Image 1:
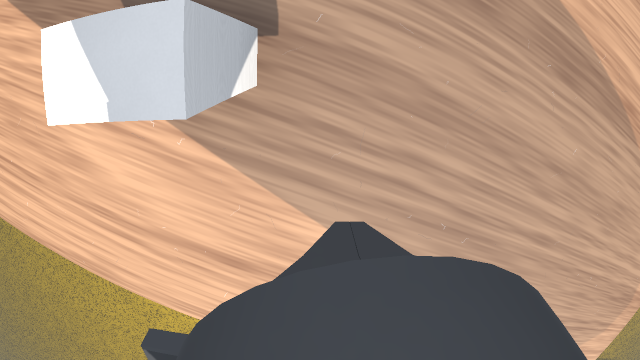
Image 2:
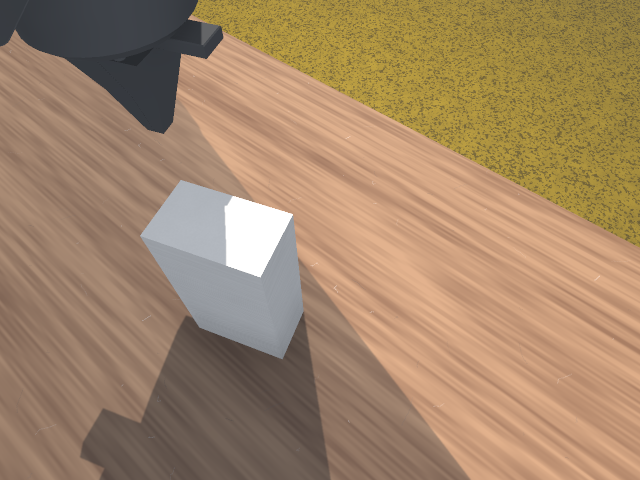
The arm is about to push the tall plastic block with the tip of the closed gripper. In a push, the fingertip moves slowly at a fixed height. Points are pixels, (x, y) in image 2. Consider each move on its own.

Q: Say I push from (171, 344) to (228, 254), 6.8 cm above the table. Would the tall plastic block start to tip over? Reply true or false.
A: true

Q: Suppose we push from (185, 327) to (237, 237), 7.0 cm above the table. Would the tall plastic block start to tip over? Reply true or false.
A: true
